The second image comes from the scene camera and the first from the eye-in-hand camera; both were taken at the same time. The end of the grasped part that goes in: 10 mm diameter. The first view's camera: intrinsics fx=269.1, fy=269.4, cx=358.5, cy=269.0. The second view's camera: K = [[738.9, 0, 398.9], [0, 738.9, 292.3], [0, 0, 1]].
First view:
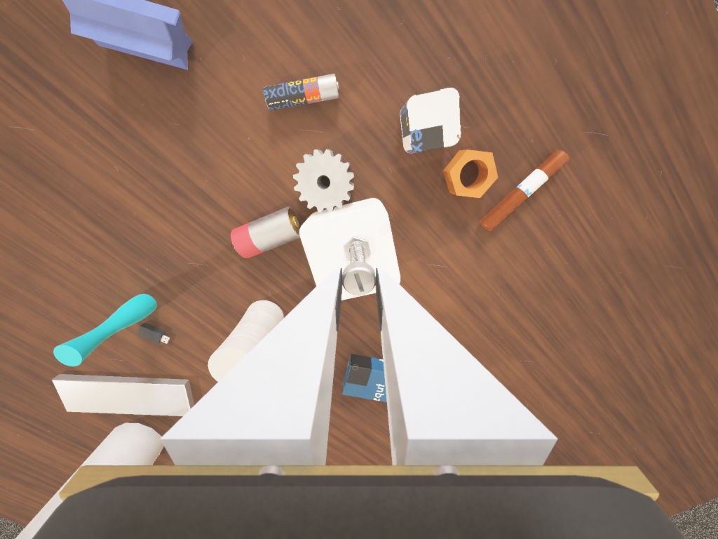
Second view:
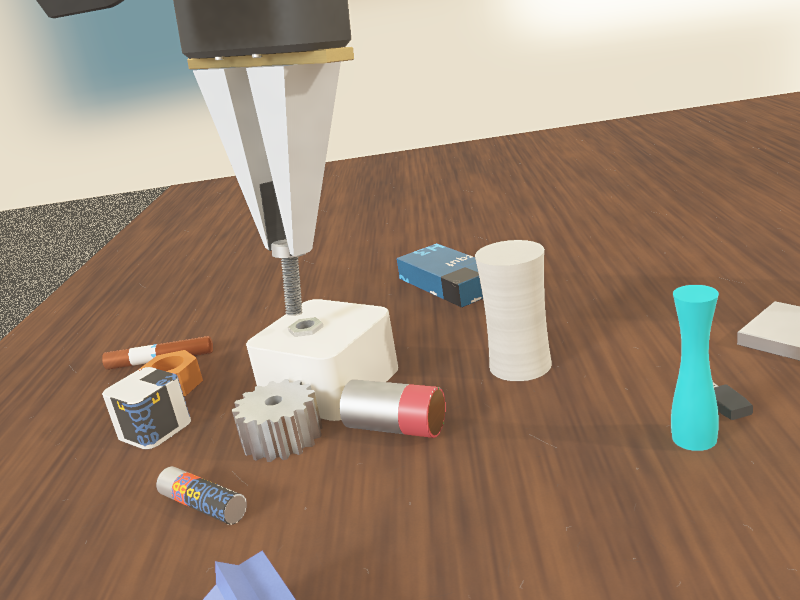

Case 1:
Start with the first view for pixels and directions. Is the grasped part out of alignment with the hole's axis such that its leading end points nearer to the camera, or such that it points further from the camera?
nearer
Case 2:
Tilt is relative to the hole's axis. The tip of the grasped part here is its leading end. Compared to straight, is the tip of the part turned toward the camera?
Yes
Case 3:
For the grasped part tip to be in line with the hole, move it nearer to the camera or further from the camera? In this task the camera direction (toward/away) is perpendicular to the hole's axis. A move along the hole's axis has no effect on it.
further
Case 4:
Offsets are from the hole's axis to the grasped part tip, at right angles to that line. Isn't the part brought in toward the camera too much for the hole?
Yes
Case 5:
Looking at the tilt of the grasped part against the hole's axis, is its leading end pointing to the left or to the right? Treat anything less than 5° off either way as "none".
none
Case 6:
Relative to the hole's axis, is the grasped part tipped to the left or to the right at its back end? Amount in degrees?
1.9° right
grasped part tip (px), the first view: (357, 247)
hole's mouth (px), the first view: (357, 250)
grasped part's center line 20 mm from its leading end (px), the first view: (357, 262)
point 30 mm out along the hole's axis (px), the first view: (356, 265)
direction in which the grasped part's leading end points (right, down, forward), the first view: [-0.04, -0.53, 0.84]
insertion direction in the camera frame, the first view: [0.00, -0.38, 0.93]
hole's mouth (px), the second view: (305, 324)
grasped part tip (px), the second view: (294, 313)
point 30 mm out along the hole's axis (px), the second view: (294, 277)
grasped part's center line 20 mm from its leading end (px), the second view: (291, 280)
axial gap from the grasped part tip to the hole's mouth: 9.5 mm
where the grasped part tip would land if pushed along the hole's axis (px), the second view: (297, 328)
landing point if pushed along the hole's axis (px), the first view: (357, 243)
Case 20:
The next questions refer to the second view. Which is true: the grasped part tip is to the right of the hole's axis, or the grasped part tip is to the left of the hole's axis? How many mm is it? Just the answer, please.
4.7 mm left
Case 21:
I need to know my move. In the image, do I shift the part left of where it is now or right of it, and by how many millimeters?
Right of it, 4.7 mm
